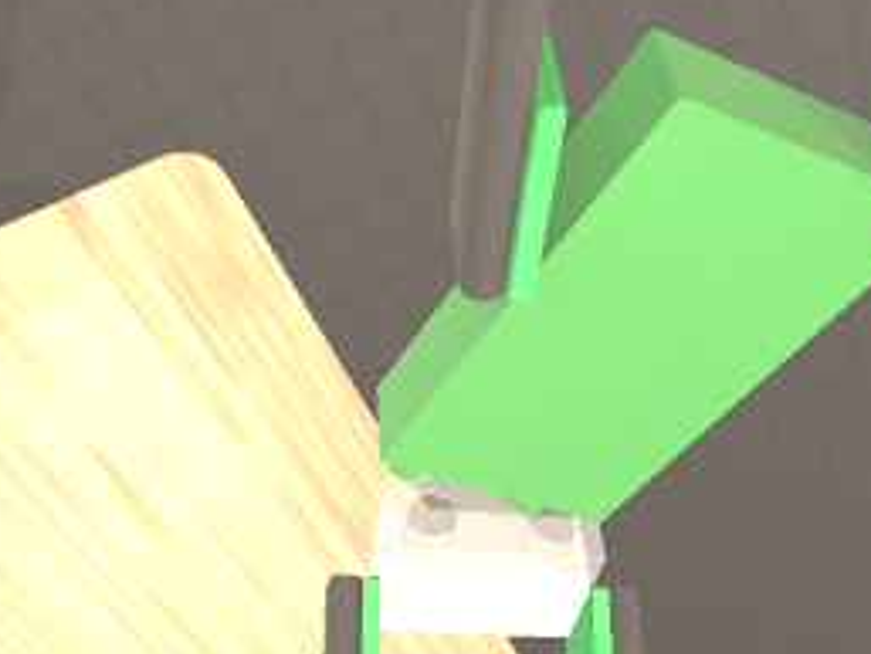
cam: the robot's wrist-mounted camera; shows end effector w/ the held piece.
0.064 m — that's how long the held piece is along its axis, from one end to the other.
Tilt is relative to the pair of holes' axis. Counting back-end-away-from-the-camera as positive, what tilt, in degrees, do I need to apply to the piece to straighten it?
-7 degrees
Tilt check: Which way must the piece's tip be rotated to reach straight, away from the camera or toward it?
The tip must be rotated 7° away from the camera.
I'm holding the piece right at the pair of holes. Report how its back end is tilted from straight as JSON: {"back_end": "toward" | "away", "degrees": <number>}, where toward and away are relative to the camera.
{"back_end": "away", "degrees": 7}
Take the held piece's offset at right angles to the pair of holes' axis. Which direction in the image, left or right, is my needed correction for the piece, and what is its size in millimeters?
Right, 5 mm
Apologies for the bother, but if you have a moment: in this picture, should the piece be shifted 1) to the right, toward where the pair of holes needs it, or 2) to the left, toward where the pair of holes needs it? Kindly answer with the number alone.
1
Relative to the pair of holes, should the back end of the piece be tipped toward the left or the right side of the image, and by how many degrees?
Toward the left side, 19 degrees
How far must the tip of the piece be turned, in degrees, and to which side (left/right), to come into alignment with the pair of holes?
19 degrees, right
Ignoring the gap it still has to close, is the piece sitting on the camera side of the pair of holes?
Yes
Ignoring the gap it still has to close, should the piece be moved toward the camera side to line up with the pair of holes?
No
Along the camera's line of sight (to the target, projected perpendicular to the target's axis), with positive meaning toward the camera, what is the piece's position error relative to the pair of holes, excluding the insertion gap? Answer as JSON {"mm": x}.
{"mm": 5}
